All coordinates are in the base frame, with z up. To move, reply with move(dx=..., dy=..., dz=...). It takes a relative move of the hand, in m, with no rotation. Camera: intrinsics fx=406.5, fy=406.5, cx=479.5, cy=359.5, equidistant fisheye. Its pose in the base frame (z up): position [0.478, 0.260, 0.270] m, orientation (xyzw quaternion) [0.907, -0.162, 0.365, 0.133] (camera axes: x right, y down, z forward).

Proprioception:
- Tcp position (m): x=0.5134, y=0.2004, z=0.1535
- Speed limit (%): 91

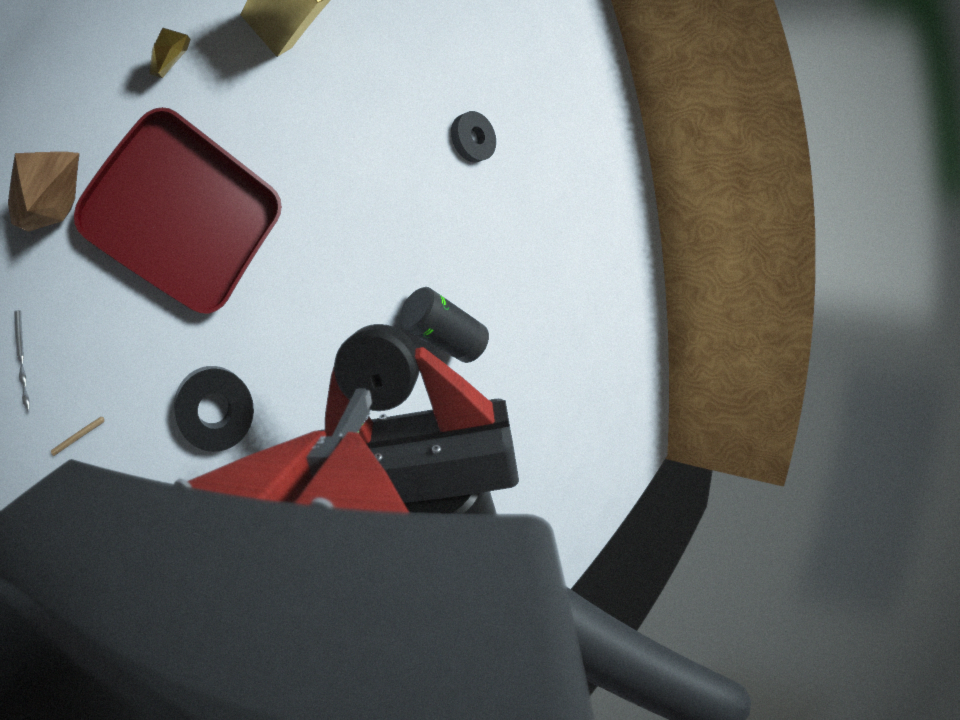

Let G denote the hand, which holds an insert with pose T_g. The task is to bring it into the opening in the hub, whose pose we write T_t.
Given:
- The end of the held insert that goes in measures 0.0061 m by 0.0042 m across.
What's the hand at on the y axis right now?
0.2004 m

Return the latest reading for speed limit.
91%

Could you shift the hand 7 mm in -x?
move(dx=-0.0070, dy=0.0000, dz=0.0000)
